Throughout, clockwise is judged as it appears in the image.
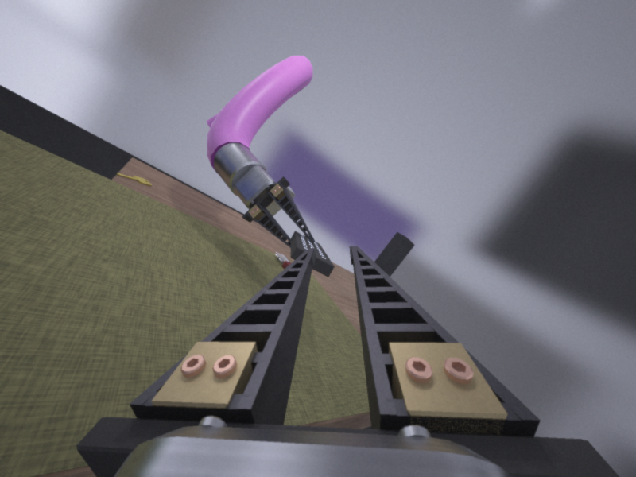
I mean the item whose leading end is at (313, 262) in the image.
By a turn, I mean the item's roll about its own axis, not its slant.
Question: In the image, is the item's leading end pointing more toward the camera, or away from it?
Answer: Toward
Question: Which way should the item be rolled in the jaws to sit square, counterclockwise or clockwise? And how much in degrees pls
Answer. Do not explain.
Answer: 17.7° clockwise
